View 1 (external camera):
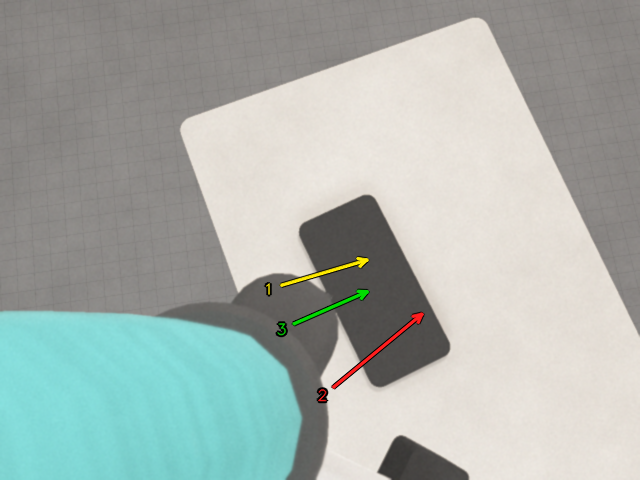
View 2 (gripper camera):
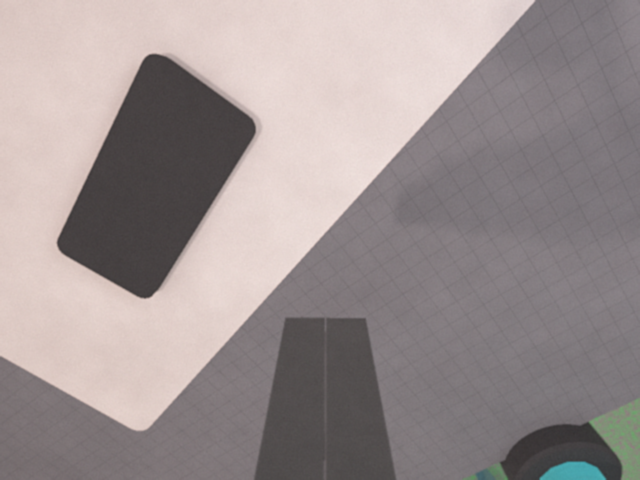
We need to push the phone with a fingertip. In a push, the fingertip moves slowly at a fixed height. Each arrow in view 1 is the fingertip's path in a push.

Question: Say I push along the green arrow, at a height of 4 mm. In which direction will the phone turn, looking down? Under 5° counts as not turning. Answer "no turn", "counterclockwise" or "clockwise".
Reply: no turn
